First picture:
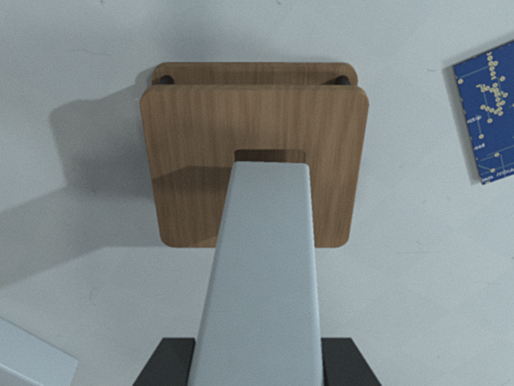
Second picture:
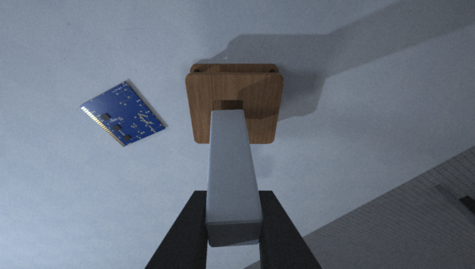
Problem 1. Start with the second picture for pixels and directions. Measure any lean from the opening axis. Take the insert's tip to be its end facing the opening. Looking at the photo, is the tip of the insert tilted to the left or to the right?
To the left.

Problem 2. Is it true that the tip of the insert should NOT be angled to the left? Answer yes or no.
yes

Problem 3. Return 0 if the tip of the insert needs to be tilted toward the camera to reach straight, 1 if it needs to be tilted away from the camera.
1

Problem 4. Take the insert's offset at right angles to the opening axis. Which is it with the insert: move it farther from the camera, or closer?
Move it closer to the camera, 1.7 mm.

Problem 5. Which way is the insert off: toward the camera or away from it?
Away from the camera, 1.7 mm.

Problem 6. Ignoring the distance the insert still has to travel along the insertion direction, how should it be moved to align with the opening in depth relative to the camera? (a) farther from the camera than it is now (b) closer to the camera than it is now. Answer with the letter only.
b
